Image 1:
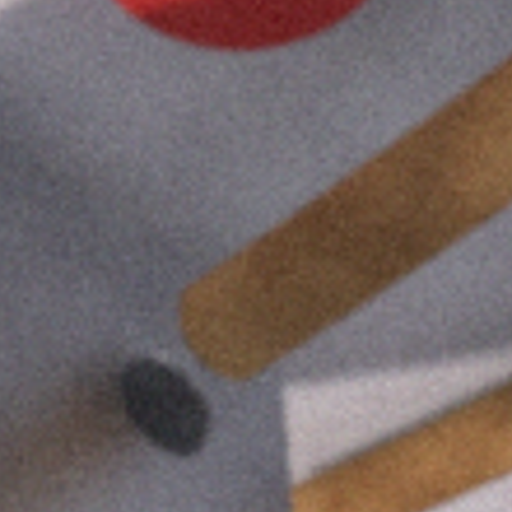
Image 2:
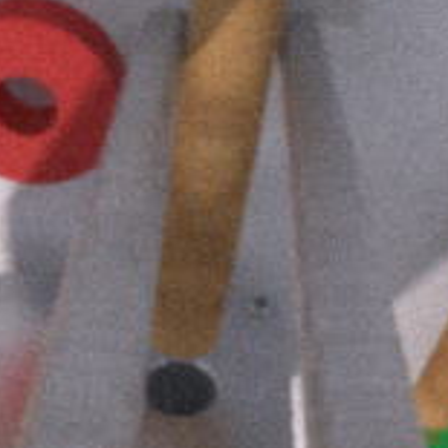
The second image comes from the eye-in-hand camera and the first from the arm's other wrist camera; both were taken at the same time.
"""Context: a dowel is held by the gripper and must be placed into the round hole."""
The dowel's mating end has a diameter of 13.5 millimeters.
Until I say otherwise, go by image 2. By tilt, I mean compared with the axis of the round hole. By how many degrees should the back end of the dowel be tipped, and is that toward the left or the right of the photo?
6°, toward the left.
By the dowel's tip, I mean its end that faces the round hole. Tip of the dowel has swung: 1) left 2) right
1
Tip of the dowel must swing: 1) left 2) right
2
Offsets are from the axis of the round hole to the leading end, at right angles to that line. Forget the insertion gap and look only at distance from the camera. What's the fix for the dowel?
Move it toward the camera.
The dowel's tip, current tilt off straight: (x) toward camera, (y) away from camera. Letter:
x
